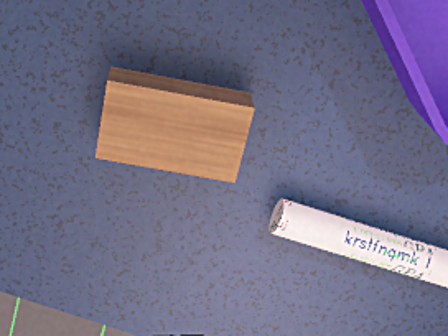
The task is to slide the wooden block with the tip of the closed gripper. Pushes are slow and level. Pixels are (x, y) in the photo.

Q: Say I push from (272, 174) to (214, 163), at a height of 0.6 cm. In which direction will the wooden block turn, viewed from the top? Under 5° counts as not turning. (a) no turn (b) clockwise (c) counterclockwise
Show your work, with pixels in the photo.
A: In the photo, it goes mostly left.
The center of mass is at (173, 125).
The push's line passes below the center of mass.
Pushing left, below the center of mass, turns it clockwise.
Answer: b
